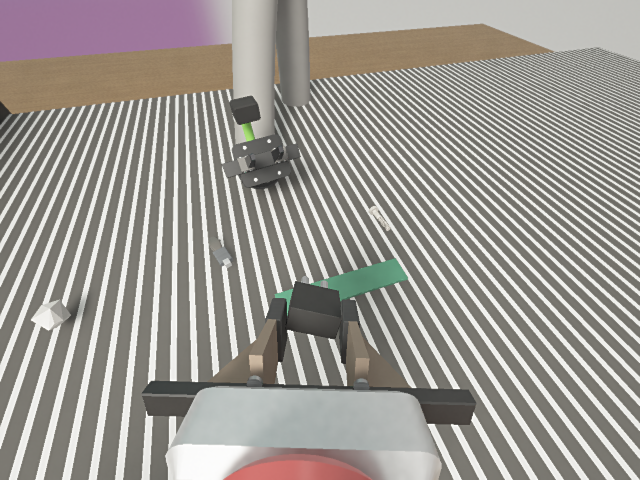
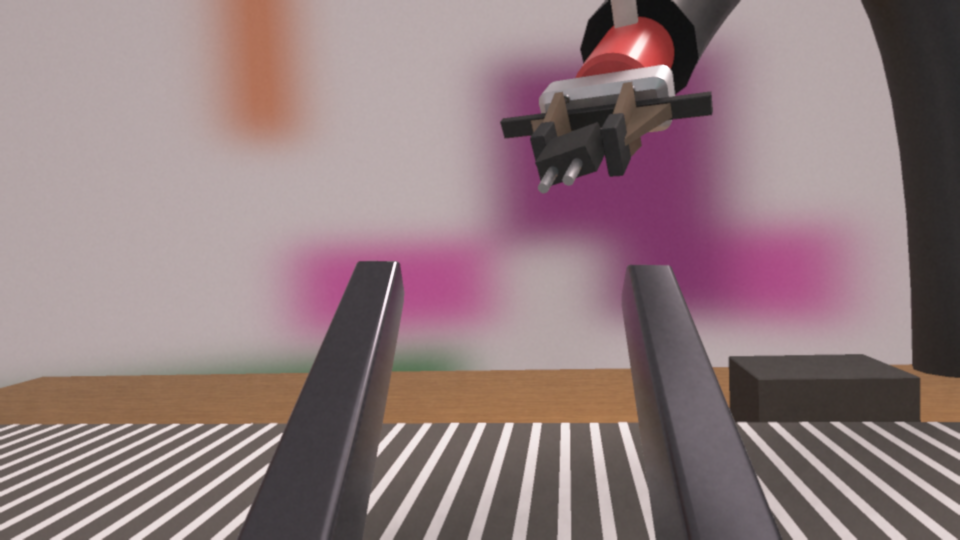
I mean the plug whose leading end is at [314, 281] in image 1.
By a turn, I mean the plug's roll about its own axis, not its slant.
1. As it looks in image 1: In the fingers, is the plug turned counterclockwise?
no
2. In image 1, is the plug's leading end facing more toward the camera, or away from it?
away
